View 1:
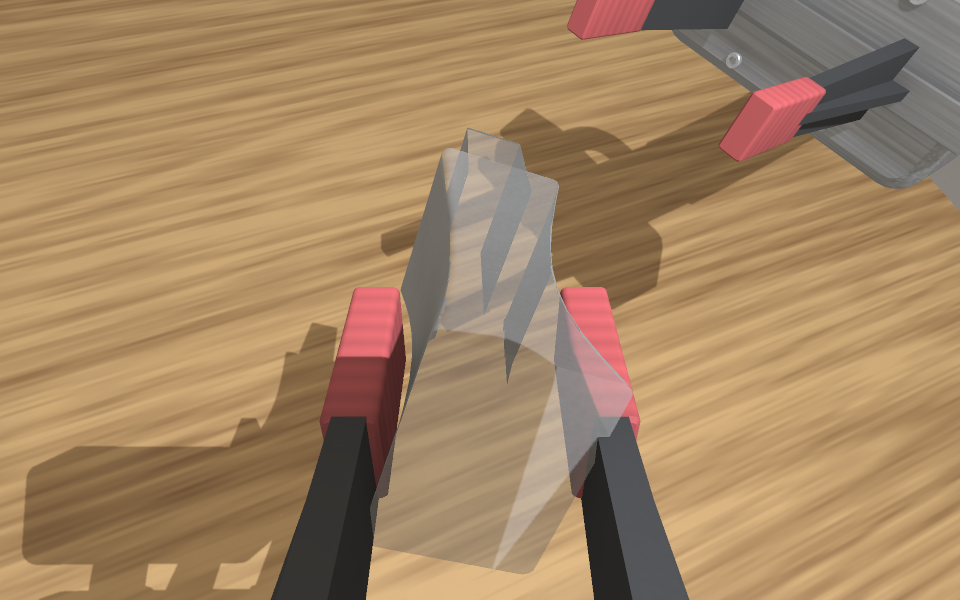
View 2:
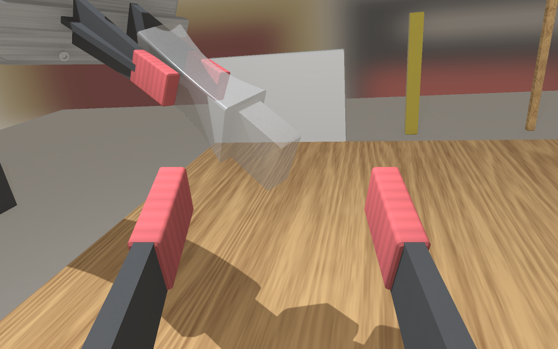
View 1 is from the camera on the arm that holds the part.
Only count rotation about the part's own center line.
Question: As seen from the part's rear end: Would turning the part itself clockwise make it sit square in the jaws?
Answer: No
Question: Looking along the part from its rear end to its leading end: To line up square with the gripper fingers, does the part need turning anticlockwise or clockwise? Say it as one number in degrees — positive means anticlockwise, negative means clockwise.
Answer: 18
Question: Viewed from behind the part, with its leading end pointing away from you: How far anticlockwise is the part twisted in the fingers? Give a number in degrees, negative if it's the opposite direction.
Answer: -18
